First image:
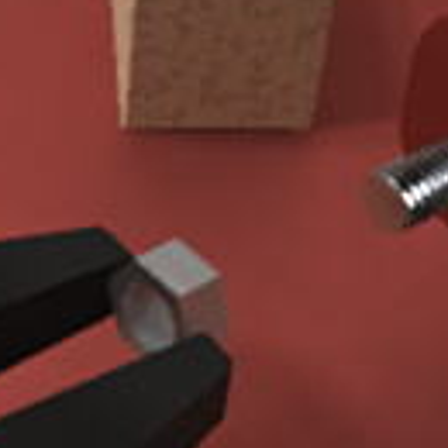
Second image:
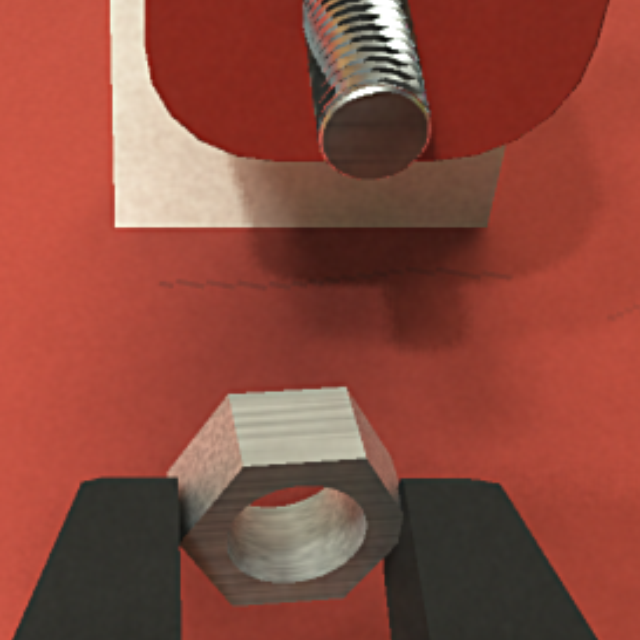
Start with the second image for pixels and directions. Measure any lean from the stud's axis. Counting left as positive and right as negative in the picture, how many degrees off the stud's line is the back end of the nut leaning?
-6°
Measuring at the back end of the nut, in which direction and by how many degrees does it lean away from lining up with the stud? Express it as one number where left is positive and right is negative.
-6°
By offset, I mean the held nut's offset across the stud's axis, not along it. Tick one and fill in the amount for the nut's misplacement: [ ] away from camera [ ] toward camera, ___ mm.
Away from camera, 6 mm
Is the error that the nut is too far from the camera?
Yes
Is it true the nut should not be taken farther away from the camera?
Yes
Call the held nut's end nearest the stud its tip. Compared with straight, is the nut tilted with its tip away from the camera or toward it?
It's tilted with its tip away from the camera.
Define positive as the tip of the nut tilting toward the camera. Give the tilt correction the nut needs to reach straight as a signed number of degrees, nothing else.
4
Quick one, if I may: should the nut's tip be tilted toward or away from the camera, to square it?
Toward
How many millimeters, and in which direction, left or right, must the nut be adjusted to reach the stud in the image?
7 mm, right
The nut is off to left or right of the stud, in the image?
Left
